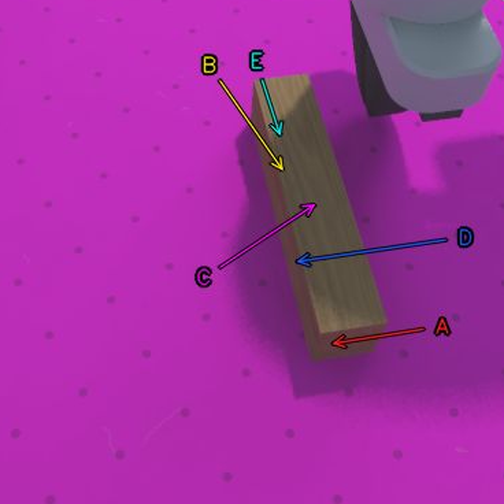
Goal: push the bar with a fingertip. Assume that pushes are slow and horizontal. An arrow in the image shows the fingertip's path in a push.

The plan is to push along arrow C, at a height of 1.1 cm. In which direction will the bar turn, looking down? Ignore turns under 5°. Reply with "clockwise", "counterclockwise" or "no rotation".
no rotation
